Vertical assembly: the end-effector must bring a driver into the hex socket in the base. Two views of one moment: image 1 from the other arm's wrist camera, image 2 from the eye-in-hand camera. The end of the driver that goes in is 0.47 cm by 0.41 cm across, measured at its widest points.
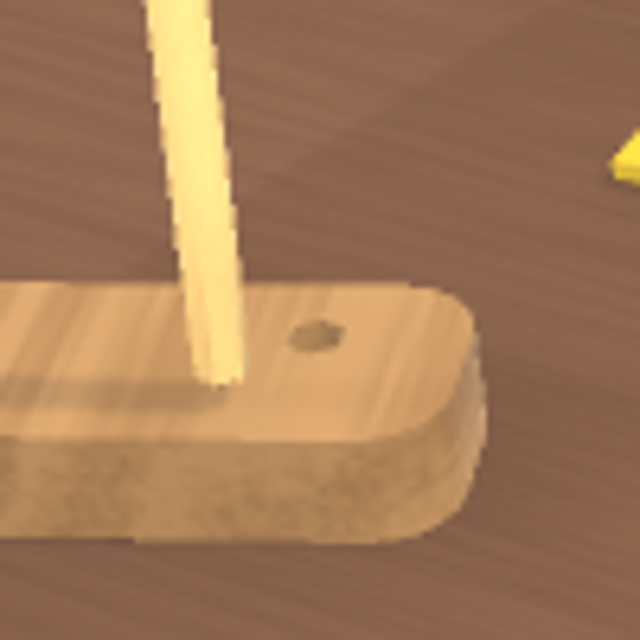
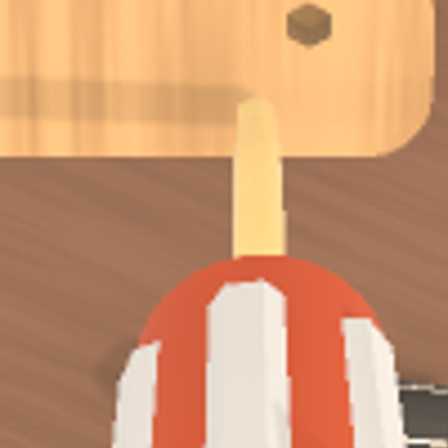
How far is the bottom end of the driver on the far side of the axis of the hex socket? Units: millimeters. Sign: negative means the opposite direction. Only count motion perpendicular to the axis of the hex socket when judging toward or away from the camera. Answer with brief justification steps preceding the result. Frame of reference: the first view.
The first view: tip at (223, 374), hex socket at (315, 337)
The second view: tip at (256, 115), hex socket at (308, 25)
Let g be the gap along the axis, d the offset away from the first view's camera, and s the offset to the right in the first view
s ≈ -8.0 mm
In the first view it looks -1.9 mm out along the axis: 0.85 g + 0.52 d + 0.01 s = -1.9
In the second view it looks 9.4 mm out along the axis: 0.39 g - 0.88 d - 0.27 s = 9.4
Solving: g = 2.3 mm, d = -7.2 mm
Answer: -7.2
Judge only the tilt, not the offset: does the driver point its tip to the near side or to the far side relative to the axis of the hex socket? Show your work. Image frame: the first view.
If it were straight, the driver would be seen about 58° from end-on
It's seen about 61° from end-on
Its rear end leans 61 - 58 = 3° to the far side, so its tip points to the near side
Answer: Near side
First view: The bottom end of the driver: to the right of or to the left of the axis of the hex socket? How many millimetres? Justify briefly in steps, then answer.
Tip at (223, 374), hex socket at (315, 337)
Gap along the axis ≈ 2.3 mm
Pushed straight in, it lands at (227, 398)
Its miss has a component of 97.2 px left
Scale that way ≈ 12.14 px/mm
Offset = 97.2 / 12.14 = 8.0 mm
Answer: Left, 8.0 mm
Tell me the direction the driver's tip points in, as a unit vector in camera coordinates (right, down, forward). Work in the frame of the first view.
[0.04, 0.80, 0.59]
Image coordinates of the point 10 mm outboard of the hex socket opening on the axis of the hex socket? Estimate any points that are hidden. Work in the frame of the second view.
(308, 64)
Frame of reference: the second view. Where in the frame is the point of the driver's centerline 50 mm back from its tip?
(261, 340)
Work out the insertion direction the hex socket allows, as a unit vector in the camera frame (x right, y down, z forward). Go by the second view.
[-0.02, -0.31, 0.95]
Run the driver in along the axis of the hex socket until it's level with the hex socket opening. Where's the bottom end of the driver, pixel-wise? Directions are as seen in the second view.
(256, 105)
